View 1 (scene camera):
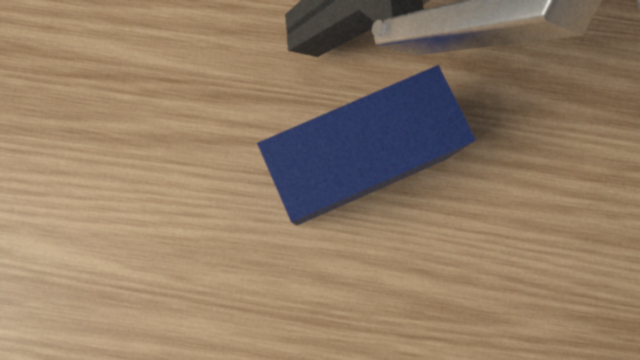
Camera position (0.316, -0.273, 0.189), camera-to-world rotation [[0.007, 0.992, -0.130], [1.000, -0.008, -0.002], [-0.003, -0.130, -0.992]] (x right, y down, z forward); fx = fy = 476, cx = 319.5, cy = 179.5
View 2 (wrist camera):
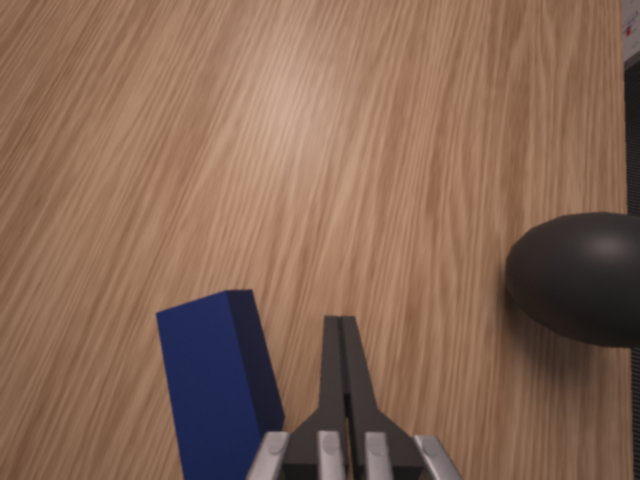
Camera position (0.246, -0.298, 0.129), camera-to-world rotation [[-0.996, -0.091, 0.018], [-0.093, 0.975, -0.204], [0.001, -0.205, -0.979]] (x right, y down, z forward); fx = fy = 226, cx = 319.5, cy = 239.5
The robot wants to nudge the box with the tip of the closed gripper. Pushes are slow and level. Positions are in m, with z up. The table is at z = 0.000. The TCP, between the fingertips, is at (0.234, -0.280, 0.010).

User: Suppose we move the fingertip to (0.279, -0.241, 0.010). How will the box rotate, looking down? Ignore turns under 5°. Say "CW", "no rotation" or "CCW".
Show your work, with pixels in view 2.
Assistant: The push goes from (338, 326) to (238, 403).
In view 2, it goes mostly left.
The center of mass is at (228, 371). Projected to the push's height, it's at (235, 364).
The push's line passes below the center of mass.
Pushing left, below the center of mass, turns it clockwise.
Answer: CW

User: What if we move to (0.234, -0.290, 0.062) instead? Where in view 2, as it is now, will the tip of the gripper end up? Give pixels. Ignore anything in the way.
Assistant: (356, 320)
